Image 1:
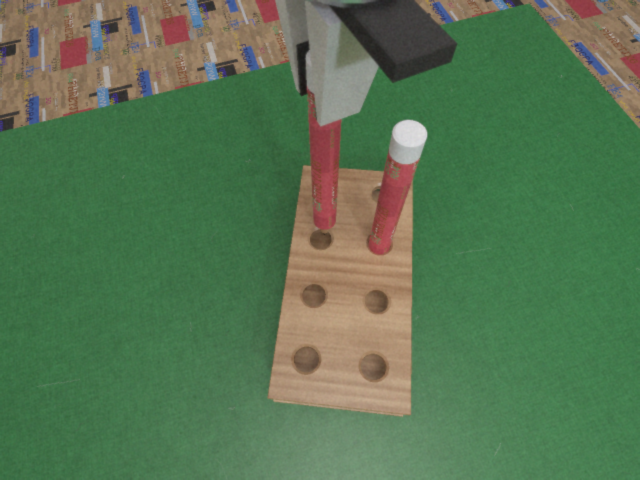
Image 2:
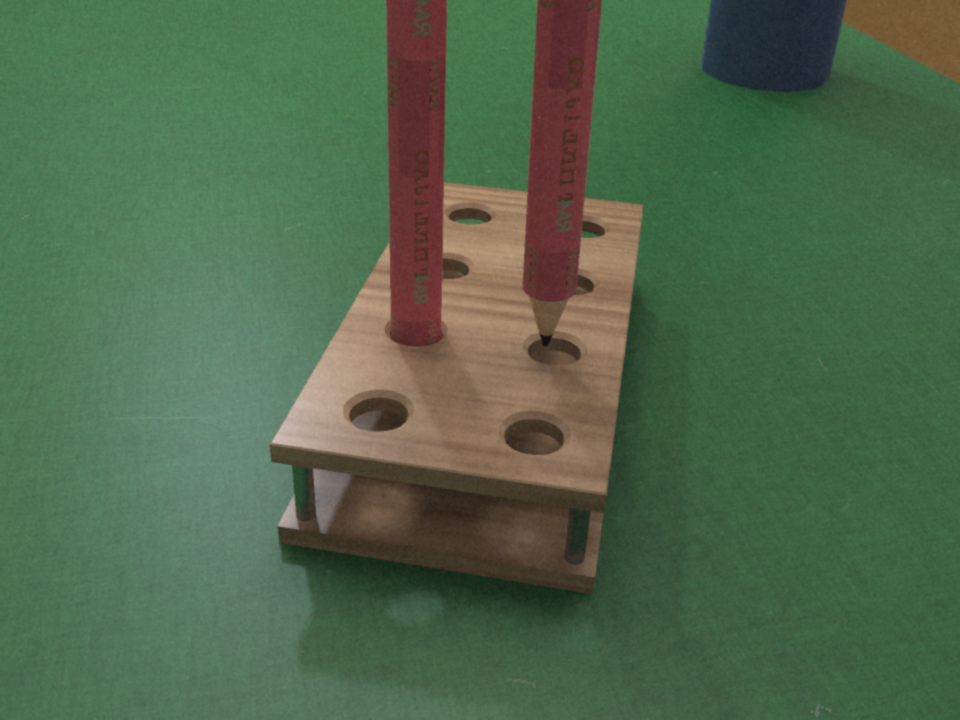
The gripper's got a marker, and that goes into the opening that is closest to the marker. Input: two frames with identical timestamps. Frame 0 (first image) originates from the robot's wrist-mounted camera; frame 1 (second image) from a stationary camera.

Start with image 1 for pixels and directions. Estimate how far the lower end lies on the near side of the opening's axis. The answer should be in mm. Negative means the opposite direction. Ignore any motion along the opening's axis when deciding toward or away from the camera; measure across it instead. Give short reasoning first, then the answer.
Image 1: lower end at (324, 233), opening at (320, 238)
Image 2: lower end at (545, 345), opening at (554, 347)
Let g be the gap along the axis, d the offset away from image 1's camera, and s the offset to the right in image 1
s ≈ 2.7 mm
In image 1 it looks 2.7 mm out along the axis: 0.44 g + 0.9 d - 0.01 s = 2.7
In image 2 it looks 0.4 mm out along the axis: 0.84 g - 0.53 d - 0.03 s = 0.4
Solving: g = 1.9 mm, d = 2.1 mm
=> -2.1
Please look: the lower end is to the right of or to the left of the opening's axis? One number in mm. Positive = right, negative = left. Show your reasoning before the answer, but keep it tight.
Lower end at (324, 233), opening at (320, 238)
Gap along the axis ≈ 1.9 mm
Pushed straight in, it lands at (324, 235)
Its miss has a component of 4.1 px right
Scale that way ≈ 1.52 px/mm
Offset = 4.1 / 1.52 = 2.7 mm
=> 2.7
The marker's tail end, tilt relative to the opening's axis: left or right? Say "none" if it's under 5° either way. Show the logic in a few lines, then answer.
Lower end at (324, 233)
50 mm back along its center line: (324, 189)
If it were straight, that would be at (323, 192)
The difference has a component of 1.3 px right
At about 1.85 px/mm, that's 1.3 / 1.85 = 0.7 mm
Its tail end leans asin(0.7 / 50) = 1° that way, so its lower end points left
=> none
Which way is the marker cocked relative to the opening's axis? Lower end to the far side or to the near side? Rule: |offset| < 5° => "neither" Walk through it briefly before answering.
Lower end at (324, 233)
50 mm back along its center line: (324, 189)
If it were straight, that would be at (323, 192)
The difference has a component of 3.1 px to the far side
At about 1.57 px/mm, that's 3.1 / 1.57 = 2.0 mm
Its tail end leans asin(2.0 / 50) = 2° that way, so its lower end points to the near side
=> neither
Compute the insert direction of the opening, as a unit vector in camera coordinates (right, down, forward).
[0.02, 0.43, 0.90]
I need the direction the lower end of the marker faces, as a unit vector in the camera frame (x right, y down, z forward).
[0.01, 0.47, 0.88]
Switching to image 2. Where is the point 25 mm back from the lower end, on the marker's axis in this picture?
(551, 264)
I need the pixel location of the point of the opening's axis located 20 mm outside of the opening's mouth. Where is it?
(560, 283)
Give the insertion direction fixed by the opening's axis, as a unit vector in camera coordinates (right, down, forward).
[-0.04, 0.83, 0.55]
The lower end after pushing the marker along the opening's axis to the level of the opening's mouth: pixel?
(544, 351)
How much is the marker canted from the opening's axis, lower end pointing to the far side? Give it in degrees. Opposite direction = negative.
2
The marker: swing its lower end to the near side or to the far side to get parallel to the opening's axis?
near side
